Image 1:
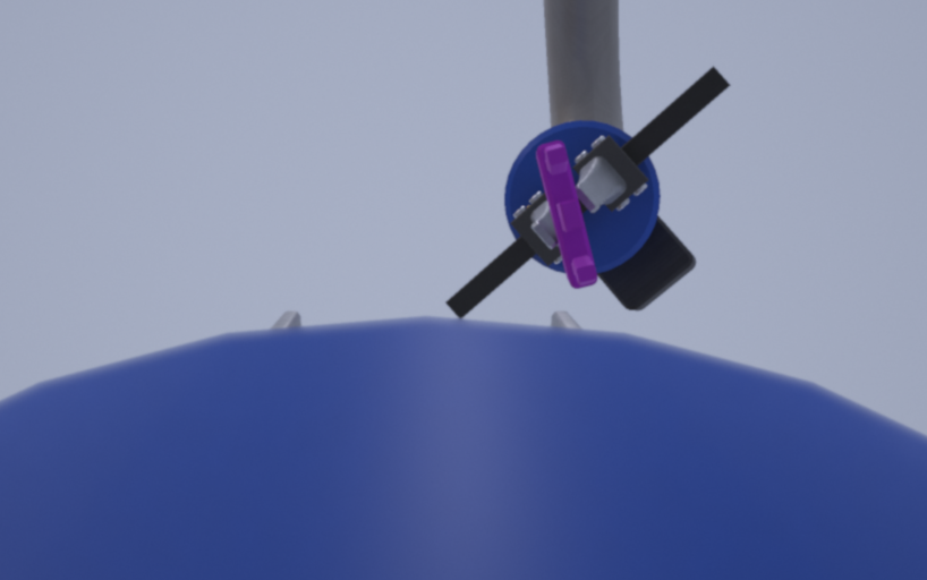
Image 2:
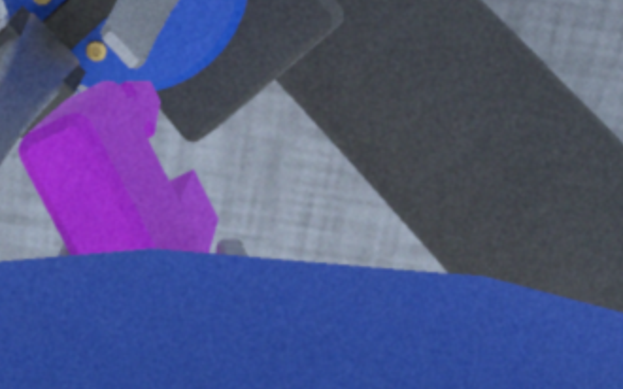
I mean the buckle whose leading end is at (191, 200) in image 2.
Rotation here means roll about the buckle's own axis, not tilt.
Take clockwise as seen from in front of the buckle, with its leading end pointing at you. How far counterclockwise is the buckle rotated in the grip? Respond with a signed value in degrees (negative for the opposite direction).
-27

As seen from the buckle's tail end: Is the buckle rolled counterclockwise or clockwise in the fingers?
Counterclockwise
